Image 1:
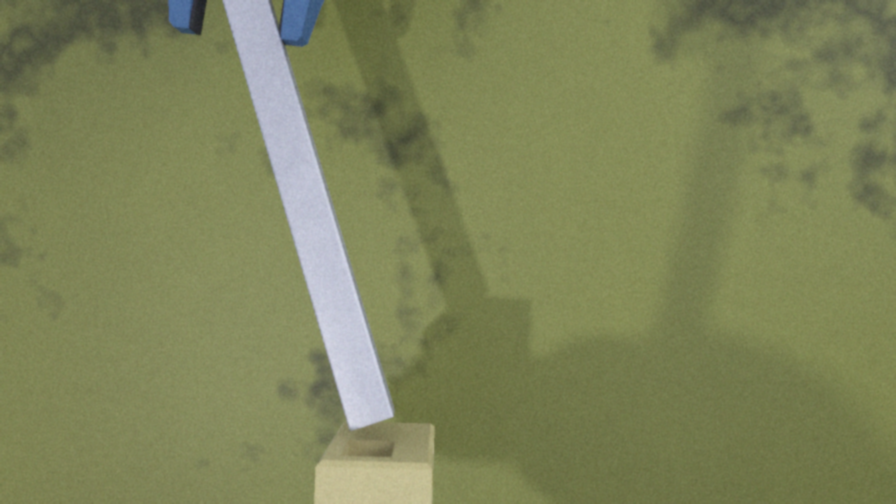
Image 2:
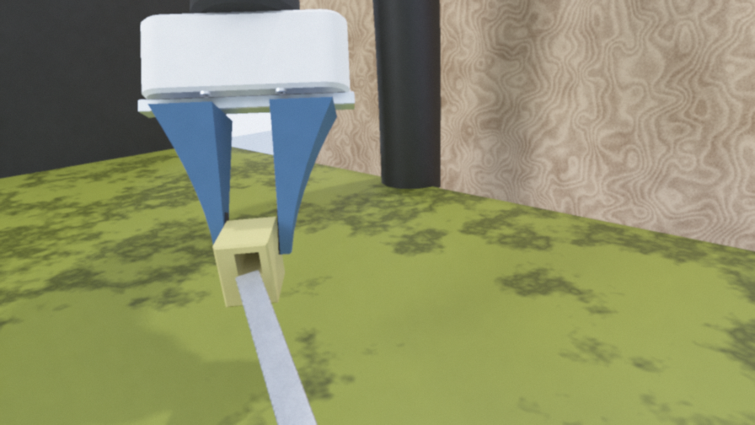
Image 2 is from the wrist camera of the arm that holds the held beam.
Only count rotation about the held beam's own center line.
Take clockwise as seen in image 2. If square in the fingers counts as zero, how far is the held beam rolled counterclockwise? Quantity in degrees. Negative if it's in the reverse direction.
10
